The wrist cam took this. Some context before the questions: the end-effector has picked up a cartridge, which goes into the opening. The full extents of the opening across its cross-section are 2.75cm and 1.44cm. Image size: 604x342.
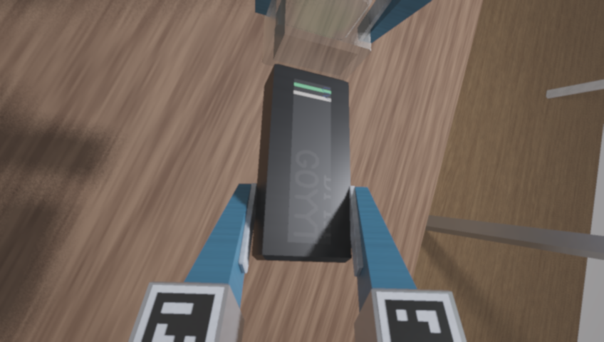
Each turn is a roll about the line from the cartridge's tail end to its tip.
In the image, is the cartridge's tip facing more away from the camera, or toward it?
Away
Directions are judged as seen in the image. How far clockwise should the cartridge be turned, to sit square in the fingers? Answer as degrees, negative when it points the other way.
-21
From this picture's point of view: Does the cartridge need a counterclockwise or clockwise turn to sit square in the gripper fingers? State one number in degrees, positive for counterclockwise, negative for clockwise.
+21
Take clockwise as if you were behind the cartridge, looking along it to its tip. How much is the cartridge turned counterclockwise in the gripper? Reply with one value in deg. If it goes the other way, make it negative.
-21
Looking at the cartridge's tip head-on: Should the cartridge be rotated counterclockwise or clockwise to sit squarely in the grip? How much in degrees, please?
21 degrees clockwise
